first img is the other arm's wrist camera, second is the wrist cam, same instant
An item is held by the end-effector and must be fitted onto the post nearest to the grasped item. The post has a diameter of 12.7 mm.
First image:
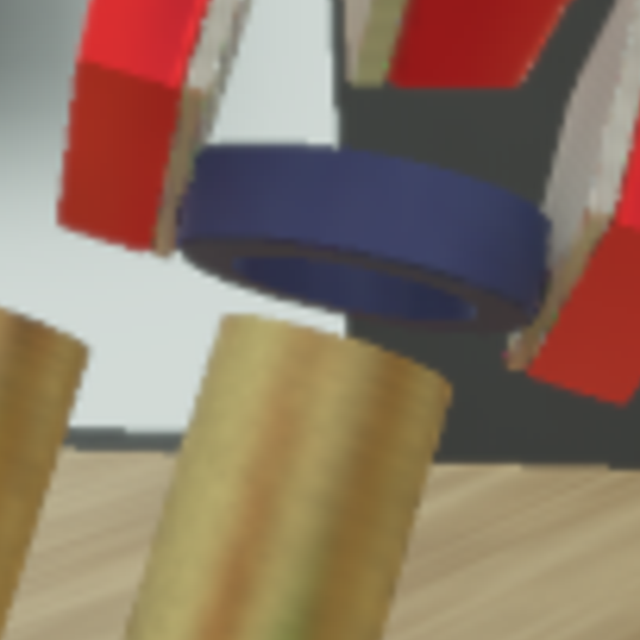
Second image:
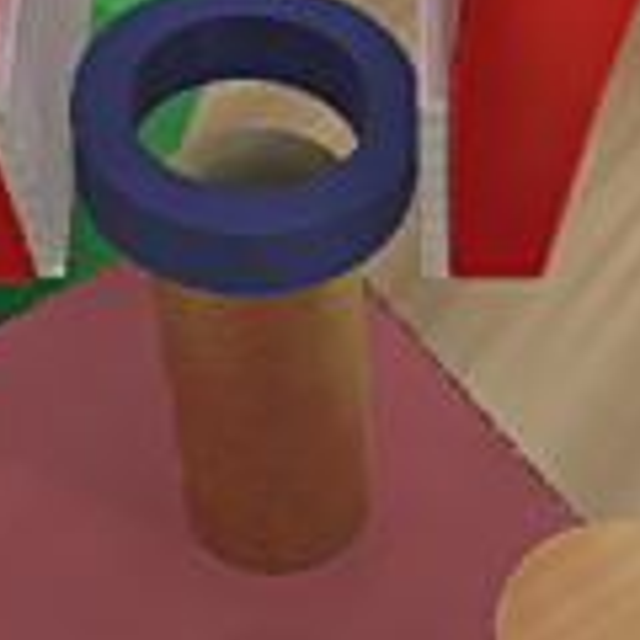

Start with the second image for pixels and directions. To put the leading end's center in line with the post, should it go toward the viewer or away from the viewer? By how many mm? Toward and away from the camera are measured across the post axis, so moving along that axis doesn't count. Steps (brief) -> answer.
The second image: leading end at [246, 164], post at [249, 207]
The first image: leading end at [353, 289], post at [334, 353]
Let g be the gap along the axis, d the offset away from the second image's camera, and s the offset to the right in the second image
s ≈ 0.1 mm
In the second image it looks 2.4 mm out along the axis: 0.66 g + 0.75 d = 2.4
In the first image it looks 3.6 mm out along the axis: 0.99 g + 0.16 d + 0.03 s = 3.6
Solving: g = 3.6 mm, d = 0.0 mm
Answer: 0.0 mm

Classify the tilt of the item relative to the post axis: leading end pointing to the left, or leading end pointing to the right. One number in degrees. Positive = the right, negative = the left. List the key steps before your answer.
Leading end at [246, 164]
10 mm back along its center line: [252, 38]
If it were straight, that would be at [233, 37]
The difference has a component of 18.3 px to the right
At about 18.97 px/mm, that's 18.3 / 18.97 = 1.0 mm
Its rear end leans asin(1.0 / 10) = 6° that way, so its leading end points to the left
Answer: -6

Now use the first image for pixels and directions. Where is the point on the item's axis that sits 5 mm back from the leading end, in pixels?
[369, 198]

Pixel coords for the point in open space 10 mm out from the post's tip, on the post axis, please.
[386, 177]

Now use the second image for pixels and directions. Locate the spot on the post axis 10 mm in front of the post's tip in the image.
[237, 86]

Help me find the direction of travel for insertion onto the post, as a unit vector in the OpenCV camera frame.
[0.00, 0.68, 0.74]

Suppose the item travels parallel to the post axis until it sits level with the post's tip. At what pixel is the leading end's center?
[250, 206]

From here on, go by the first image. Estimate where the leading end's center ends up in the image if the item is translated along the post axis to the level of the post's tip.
[334, 353]

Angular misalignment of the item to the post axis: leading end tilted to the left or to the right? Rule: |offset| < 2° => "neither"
right

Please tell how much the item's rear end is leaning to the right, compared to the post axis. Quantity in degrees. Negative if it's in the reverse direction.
-6
